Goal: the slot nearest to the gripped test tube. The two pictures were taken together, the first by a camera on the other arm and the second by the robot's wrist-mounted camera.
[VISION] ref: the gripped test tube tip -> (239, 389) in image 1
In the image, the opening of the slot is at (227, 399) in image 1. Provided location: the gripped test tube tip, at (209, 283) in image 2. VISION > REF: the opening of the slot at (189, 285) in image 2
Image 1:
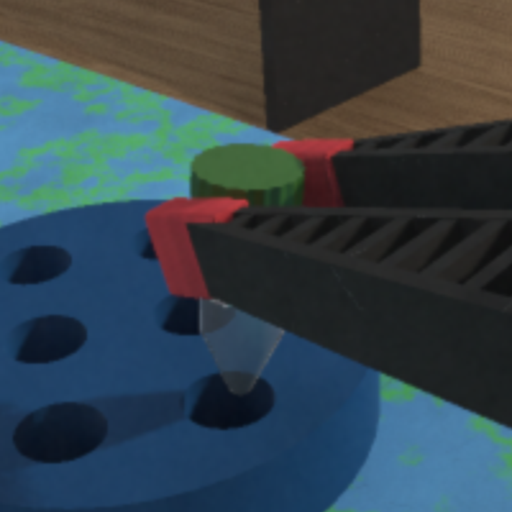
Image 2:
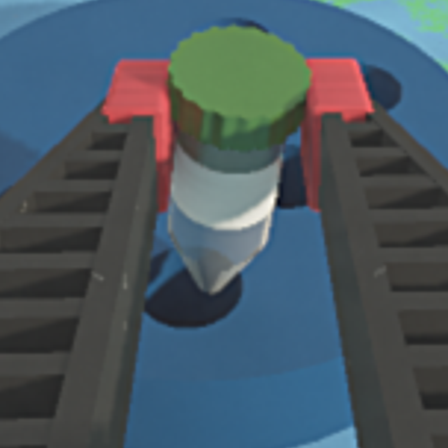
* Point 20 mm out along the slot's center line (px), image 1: (220, 329)
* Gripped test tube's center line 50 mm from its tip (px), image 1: (246, 199)
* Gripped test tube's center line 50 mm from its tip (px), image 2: (235, 104)
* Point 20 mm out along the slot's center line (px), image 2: (187, 217)
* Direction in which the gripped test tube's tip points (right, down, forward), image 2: [-0.14, 0.74, 0.65]
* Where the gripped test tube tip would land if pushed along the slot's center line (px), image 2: (209, 284)
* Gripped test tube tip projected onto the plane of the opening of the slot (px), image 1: (239, 390)

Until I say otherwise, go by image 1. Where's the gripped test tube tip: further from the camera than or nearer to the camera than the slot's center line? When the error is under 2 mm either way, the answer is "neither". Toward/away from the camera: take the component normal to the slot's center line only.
Further

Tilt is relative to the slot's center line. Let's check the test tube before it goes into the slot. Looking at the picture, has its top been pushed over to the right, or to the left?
Right

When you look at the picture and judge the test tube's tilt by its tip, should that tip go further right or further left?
The tip should go further right.

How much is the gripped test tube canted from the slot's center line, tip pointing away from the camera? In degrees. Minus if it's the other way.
-1
